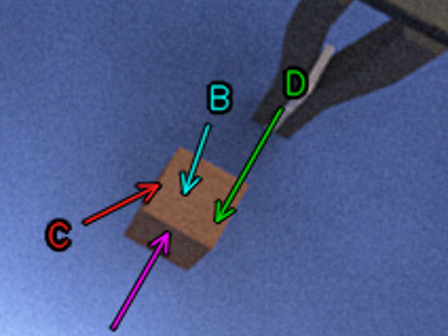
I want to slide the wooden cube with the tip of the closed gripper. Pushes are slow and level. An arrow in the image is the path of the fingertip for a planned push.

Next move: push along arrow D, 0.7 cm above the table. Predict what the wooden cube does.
It slides, and turns clockwise by about 25° (seen from above).
